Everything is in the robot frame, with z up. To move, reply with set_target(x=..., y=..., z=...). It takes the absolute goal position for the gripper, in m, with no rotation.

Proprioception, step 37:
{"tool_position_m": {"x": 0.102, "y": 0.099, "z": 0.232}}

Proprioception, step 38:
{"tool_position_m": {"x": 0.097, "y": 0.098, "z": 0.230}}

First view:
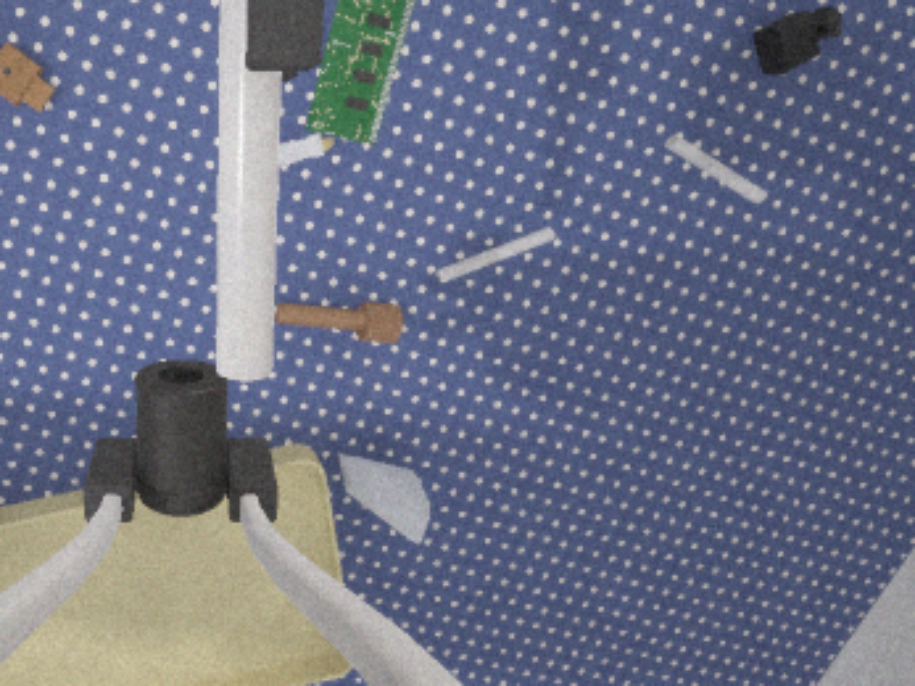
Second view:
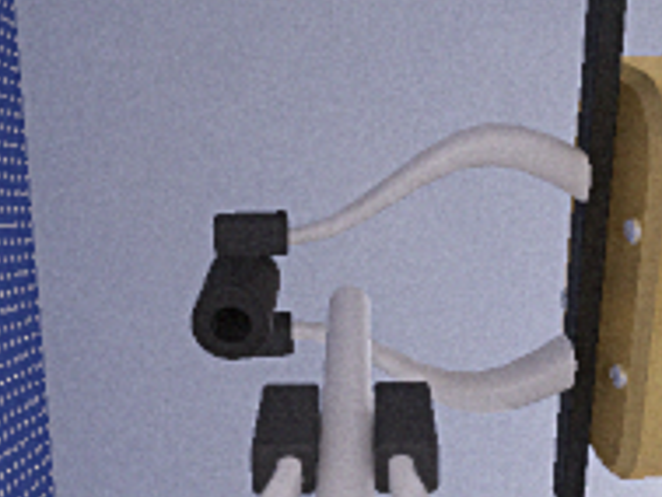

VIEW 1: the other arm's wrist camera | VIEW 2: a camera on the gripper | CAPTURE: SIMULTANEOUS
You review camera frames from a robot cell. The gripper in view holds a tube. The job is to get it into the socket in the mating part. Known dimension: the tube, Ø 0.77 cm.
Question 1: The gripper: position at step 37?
{"x": 0.102, "y": 0.099, "z": 0.232}

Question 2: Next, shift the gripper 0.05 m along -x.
set_target(x=0.047, y=0.098, z=0.230)
